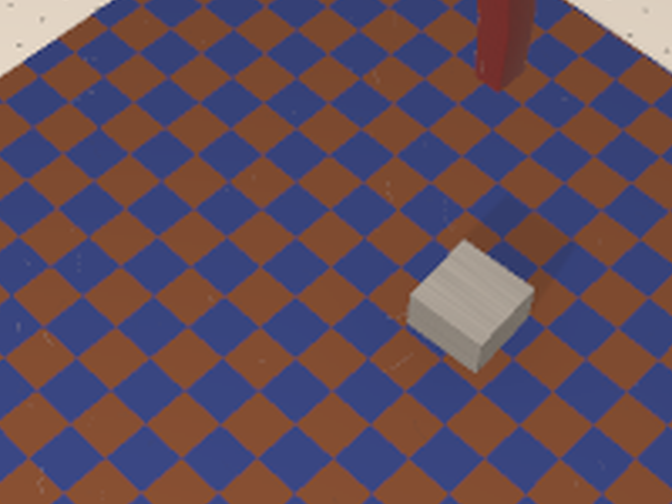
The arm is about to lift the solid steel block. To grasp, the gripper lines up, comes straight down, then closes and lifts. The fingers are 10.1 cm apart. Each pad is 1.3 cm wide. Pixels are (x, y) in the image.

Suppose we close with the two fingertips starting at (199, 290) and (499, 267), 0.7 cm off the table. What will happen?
A finger catches its edge, and pushes it aside.
